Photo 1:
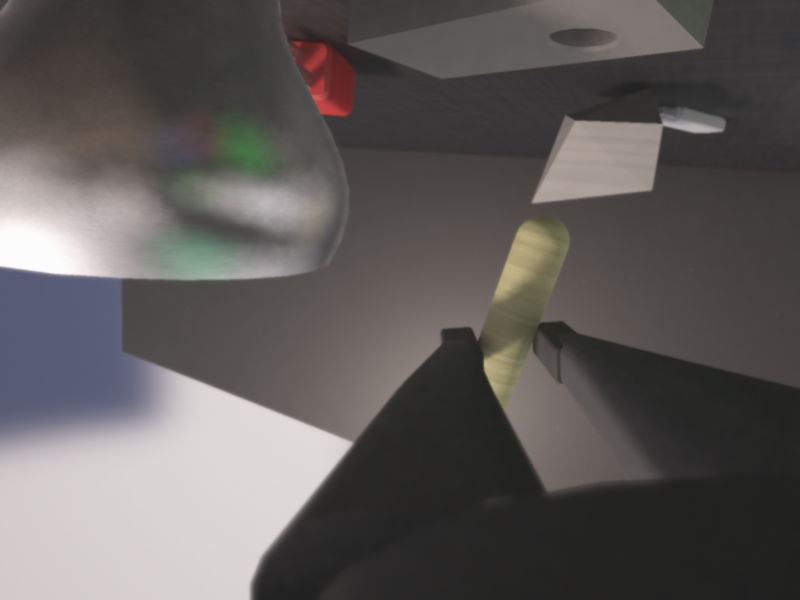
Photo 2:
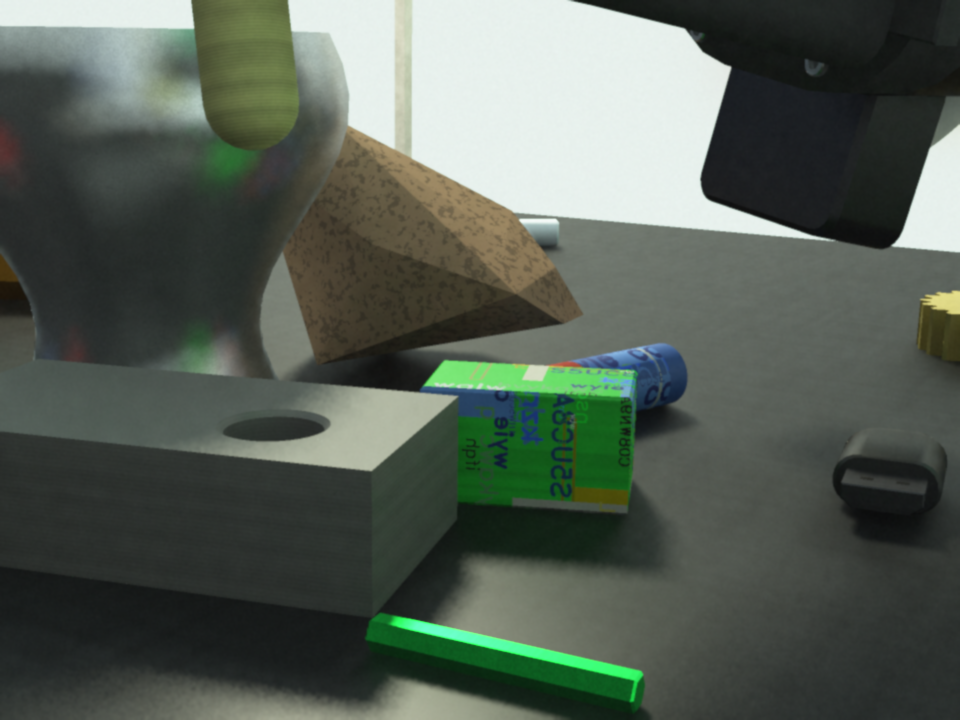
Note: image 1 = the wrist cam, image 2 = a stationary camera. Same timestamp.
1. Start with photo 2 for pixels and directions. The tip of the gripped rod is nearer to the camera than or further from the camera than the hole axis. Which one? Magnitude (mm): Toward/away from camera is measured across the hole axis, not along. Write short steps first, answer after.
Photo 2: tip at (256, 149), hole at (273, 424)
Photo 1: tip at (551, 216), hole at (582, 40)
Let g be the gap along the axis, d the offset away from photo 2's camera, and s the offset to the right in photo 2
s ≈ -1.6 mm
In photo 2 it looks 41.0 mm out along the axis: 0.96 g + 0.28 d = 41.0
In photo 1 it looks -0.5 mm across the axis (right is positive): -0.81 d + 0.59 s = -0.5
Solving: g = 42.9 mm, d = -0.5 mm
Answer: 0.5 mm nearer
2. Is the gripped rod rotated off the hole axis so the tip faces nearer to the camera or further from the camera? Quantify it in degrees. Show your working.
If it were straight, the gripped rod would be seen about 86° from end-on
It's seen about 96° from end-on
Its tail end leans 96 - 86 = 10° further from the camera, so its tip points nearer to the camera
Answer: 10 degrees nearer
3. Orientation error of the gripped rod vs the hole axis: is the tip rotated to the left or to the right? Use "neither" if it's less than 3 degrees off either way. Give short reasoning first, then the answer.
Tip at (256, 149)
20 mm back along its center line: (241, 13)
If it were straight, that would be at (252, 10)
The difference has a component of 11.6 px to the left
At about 6.93 px/mm, that's 11.6 / 6.93 = 1.7 mm
Its tail end leans asin(1.7 / 20) = 5° that way, so its tip points to the right
Answer: right
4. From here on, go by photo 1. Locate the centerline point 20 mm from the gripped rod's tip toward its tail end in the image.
(524, 287)
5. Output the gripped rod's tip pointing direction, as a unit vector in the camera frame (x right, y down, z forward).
[0.30, -0.93, -0.22]
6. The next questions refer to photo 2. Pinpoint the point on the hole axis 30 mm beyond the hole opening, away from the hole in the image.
(269, 235)
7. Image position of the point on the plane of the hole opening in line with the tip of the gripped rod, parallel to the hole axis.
(263, 426)
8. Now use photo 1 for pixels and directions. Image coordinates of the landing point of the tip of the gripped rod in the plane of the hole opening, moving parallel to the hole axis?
(579, 43)
